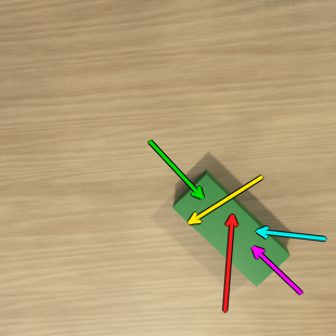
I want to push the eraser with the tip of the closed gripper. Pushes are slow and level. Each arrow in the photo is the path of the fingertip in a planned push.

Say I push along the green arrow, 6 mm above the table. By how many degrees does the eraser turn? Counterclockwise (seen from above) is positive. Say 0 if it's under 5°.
0
